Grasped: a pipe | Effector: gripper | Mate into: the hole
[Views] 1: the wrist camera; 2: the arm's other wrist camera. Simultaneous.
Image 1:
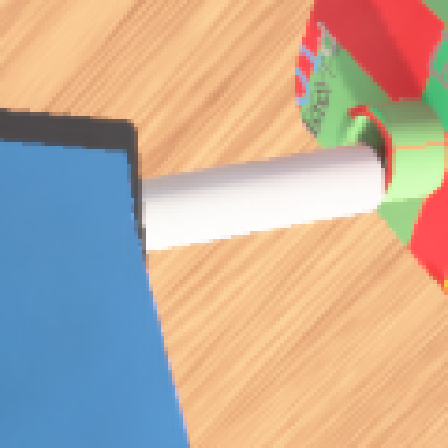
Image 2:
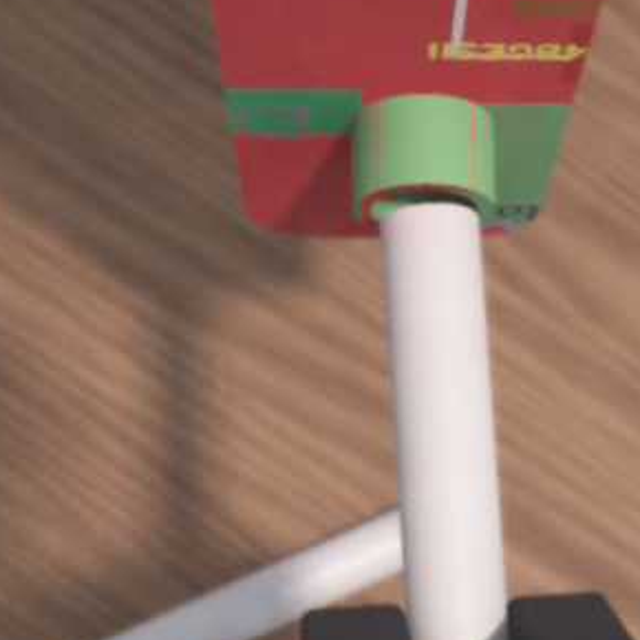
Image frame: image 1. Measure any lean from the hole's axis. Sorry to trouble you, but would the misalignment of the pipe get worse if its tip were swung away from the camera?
No

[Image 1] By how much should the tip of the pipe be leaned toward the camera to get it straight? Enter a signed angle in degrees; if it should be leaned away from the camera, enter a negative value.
-1.8°

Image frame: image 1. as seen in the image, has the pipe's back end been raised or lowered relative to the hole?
it's been lowered.

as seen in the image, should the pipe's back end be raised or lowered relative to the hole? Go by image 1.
it should be raised.

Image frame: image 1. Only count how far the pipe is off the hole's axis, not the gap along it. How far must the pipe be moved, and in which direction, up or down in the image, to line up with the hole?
2.6 mm up

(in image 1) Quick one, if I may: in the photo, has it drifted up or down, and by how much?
Down, 2.6 mm

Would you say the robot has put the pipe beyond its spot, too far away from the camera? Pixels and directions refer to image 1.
No

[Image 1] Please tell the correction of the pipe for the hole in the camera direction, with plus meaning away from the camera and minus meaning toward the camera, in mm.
+2.8 mm

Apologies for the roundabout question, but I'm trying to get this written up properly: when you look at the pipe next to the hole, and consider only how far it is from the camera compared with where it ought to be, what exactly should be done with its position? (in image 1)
Move it farther from the camera
